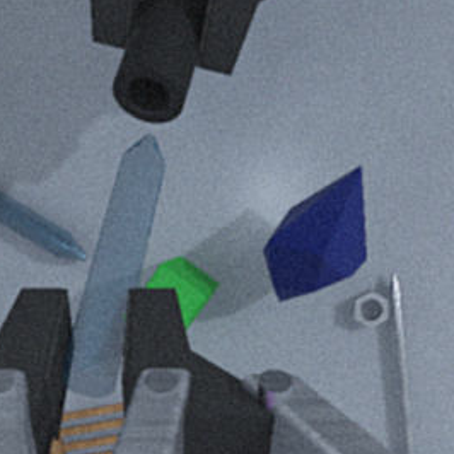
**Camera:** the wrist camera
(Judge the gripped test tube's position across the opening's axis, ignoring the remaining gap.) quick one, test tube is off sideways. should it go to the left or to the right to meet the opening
to the left
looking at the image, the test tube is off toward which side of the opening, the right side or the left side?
the right side
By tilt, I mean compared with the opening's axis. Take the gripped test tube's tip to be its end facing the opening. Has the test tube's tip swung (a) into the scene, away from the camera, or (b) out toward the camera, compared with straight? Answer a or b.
a
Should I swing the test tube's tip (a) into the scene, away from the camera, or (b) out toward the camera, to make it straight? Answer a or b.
b
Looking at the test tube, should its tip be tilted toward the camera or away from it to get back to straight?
toward
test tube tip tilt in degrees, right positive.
-2
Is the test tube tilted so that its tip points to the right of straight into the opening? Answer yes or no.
no
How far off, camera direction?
1.8 mm too far from the camera.
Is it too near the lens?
No
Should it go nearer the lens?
Yes
